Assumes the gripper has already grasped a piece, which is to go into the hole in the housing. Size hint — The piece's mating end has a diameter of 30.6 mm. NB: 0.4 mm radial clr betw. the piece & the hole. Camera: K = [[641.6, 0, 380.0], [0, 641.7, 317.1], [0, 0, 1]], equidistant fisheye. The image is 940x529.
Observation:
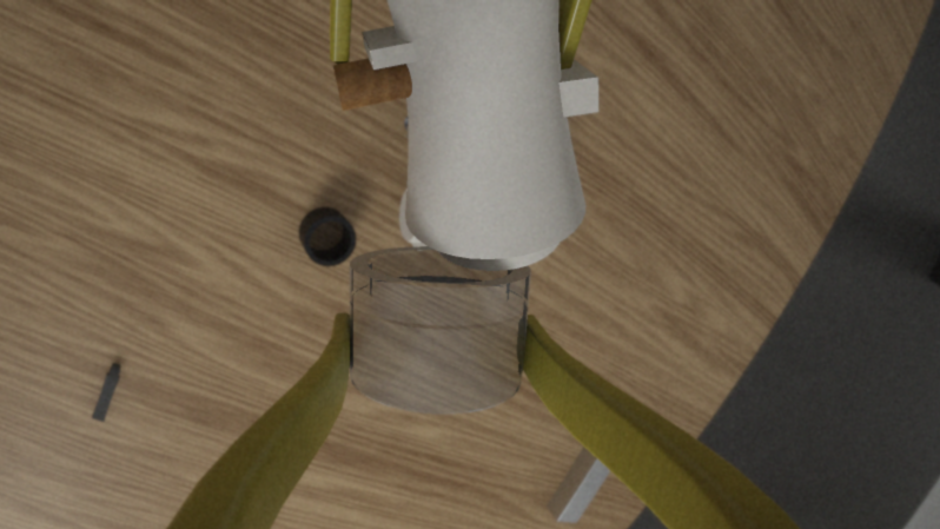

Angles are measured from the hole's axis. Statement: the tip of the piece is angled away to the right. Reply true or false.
true

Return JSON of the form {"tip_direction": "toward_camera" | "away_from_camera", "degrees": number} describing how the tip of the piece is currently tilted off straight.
{"tip_direction": "away_from_camera", "degrees": 23.7}

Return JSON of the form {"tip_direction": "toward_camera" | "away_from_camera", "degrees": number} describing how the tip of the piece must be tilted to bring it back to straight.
{"tip_direction": "toward_camera", "degrees": 23.7}

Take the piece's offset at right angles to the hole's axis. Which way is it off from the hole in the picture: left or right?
Right

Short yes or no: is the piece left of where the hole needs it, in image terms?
No
